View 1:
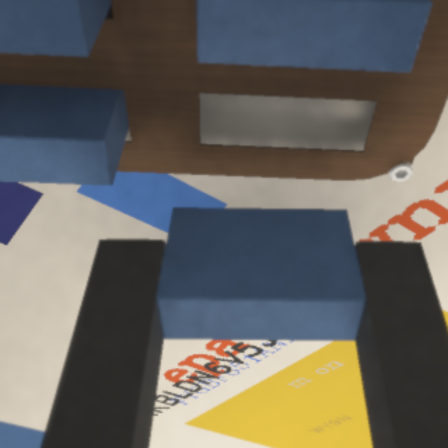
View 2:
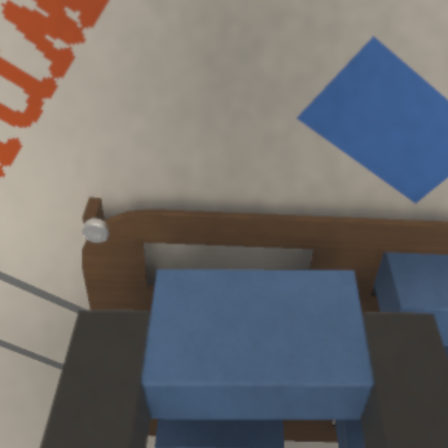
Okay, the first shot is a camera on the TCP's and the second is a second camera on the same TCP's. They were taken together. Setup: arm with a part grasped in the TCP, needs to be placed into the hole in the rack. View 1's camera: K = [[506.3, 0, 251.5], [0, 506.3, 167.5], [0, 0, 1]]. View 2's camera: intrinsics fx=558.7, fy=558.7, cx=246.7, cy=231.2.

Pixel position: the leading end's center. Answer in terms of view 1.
[259, 228]
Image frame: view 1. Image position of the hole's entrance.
[286, 126]
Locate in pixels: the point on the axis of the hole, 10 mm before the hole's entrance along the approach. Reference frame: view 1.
[288, 153]
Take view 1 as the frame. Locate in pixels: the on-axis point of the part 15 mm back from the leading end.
[260, 278]
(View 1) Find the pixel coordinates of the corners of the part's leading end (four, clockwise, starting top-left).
[172, 206], [346, 208], [339, 249], [177, 247]
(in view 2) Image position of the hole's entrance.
[227, 271]
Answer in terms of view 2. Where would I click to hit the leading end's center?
[255, 289]
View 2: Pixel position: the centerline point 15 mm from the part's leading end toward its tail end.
[256, 351]
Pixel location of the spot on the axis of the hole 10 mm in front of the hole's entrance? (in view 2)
[226, 301]
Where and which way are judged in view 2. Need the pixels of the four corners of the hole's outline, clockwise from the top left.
[142, 244], [314, 251], [305, 295], [146, 289]
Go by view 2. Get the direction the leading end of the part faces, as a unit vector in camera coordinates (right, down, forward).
[0.00, -0.73, 0.69]
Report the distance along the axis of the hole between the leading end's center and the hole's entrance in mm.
20 mm
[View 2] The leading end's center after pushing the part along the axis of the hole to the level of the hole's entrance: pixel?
[254, 227]
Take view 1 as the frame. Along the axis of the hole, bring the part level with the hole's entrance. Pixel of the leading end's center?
[258, 170]
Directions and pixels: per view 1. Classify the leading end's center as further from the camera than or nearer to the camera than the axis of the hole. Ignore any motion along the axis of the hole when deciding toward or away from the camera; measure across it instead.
further
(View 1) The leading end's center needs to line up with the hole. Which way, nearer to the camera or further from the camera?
nearer
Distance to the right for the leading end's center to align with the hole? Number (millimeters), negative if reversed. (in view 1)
7
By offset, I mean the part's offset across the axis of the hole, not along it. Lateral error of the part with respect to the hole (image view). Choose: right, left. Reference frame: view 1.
Left
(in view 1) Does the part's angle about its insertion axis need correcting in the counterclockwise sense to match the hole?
No.
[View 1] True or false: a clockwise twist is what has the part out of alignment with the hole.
False
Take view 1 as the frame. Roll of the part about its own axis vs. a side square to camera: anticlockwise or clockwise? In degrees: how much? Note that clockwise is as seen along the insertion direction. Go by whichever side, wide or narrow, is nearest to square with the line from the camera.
2° clockwise
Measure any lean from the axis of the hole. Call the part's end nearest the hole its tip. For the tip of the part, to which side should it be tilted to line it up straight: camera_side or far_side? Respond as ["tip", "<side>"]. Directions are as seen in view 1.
["tip", "camera_side"]
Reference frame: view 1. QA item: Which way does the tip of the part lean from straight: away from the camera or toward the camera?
The tip leans 5° away from the camera.
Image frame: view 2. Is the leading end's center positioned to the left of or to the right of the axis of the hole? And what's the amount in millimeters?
6 mm right
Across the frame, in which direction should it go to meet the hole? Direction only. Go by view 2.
left
